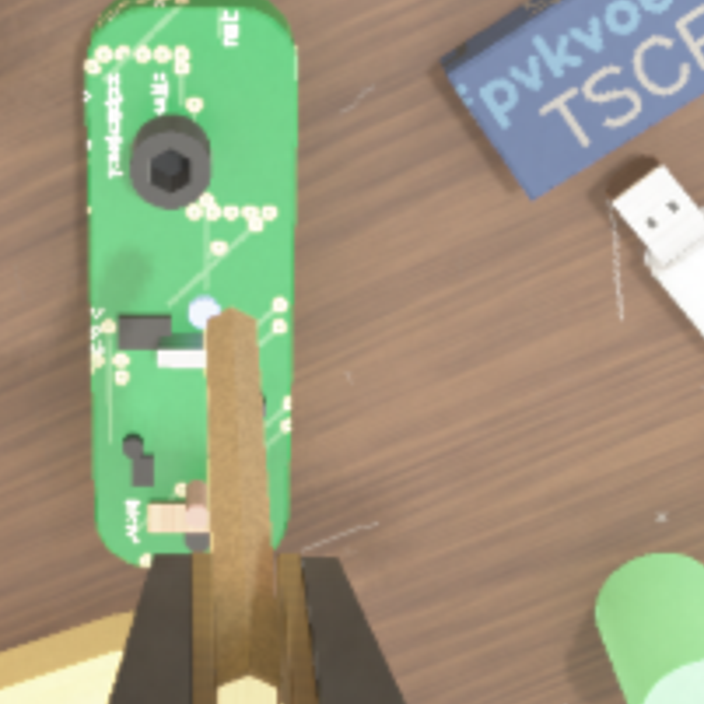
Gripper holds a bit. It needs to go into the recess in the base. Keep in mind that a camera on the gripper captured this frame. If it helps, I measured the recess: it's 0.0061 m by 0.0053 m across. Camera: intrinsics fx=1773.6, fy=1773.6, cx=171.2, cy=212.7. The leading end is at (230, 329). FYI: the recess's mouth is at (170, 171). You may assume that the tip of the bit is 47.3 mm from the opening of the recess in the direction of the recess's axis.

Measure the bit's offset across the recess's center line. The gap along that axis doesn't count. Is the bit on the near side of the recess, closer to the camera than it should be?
No

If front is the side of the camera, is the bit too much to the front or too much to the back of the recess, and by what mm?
Too much to the back, 1 mm.

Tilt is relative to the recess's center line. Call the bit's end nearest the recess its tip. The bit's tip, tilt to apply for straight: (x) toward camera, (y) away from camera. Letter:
y
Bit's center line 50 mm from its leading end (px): (247, 691)
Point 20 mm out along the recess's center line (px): (169, 226)
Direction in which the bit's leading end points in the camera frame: [0.00, -0.50, 0.87]
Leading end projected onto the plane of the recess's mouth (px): (222, 179)
